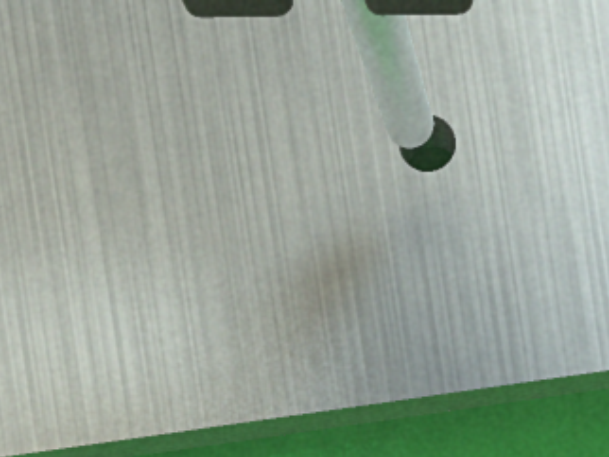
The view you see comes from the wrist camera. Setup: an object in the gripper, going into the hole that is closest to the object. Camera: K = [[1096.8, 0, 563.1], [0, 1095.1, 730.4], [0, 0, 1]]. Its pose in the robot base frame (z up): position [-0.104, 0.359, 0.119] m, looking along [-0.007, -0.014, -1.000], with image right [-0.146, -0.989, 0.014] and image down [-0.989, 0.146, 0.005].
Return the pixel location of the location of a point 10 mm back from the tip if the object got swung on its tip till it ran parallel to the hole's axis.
(393, 53)
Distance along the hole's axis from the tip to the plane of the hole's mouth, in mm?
9.0 mm
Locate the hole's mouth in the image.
(427, 143)
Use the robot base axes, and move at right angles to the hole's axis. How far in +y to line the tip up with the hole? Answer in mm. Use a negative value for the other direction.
-1.0
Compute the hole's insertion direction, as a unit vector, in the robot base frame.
[0.00, 0.00, -1.00]
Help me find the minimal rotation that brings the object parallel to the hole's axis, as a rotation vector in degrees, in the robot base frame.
[3, 0, 0]
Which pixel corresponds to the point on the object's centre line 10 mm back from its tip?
(387, 53)
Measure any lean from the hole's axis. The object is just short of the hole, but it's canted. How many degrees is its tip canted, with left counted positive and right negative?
-3°
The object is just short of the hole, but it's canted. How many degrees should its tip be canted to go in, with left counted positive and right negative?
+3°
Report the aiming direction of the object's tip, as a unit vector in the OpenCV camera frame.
[0.03, 0.00, 1.00]
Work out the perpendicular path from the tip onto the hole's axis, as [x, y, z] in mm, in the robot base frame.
[3.0, -1.0, 0.0]
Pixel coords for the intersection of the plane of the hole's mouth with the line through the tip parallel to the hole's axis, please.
(421, 175)
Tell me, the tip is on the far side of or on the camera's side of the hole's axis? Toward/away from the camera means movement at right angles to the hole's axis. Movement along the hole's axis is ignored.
camera's side
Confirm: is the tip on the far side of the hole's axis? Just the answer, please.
no
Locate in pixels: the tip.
(409, 124)
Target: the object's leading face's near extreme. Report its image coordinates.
(414, 147)
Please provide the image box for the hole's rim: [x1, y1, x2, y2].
[398, 114, 455, 171]
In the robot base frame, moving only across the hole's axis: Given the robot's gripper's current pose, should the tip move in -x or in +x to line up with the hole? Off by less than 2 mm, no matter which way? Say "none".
+x
